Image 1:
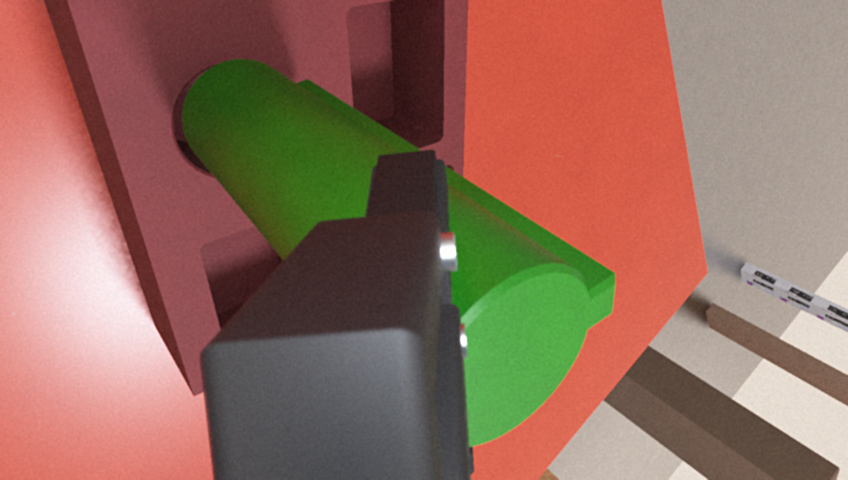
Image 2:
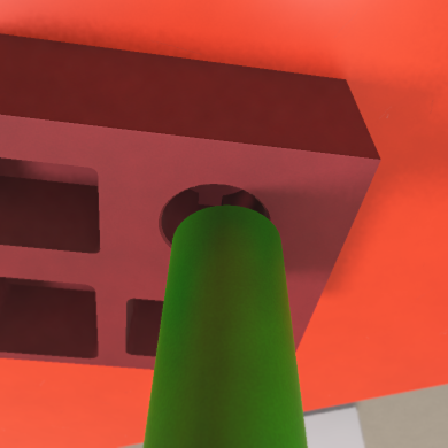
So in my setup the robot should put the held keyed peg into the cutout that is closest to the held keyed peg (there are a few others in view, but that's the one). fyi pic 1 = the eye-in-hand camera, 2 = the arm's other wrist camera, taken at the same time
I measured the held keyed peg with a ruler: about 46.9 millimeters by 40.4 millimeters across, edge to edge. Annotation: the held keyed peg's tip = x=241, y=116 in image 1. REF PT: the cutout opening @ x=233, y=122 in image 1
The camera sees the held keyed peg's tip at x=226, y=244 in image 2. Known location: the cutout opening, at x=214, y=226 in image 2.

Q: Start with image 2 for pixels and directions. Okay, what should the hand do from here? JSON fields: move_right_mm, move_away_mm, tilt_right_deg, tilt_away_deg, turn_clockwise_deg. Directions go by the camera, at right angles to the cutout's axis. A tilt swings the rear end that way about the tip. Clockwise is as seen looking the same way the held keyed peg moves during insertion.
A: {"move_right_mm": -4.7, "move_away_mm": -1.0, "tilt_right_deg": 1, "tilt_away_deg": 3, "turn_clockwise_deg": 8}
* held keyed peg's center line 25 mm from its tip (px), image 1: x=268, y=141
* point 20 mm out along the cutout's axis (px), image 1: x=256, y=140
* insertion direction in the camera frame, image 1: [-0.60, -0.43, 0.68]
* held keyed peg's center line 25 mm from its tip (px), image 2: x=226, y=299
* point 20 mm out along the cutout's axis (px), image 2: x=213, y=267
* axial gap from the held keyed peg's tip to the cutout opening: 8.4 mm
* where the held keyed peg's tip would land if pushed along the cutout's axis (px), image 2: x=226, y=228
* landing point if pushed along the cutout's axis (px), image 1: x=232, y=110
